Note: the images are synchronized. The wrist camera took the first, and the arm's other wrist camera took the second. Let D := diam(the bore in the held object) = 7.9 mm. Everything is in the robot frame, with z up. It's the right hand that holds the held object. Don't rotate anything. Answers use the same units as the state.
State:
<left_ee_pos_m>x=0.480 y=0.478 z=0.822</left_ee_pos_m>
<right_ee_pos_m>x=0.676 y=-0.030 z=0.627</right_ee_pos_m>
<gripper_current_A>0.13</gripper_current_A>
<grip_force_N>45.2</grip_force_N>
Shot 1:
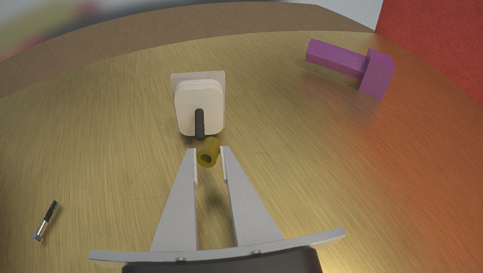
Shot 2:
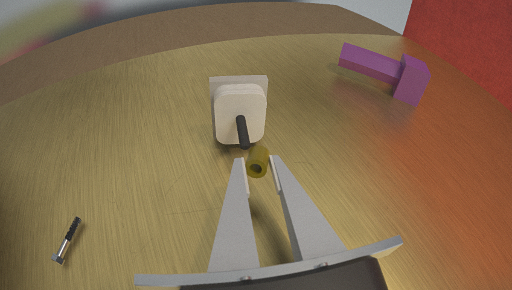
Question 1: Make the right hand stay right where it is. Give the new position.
x=0.676 y=-0.030 z=0.627
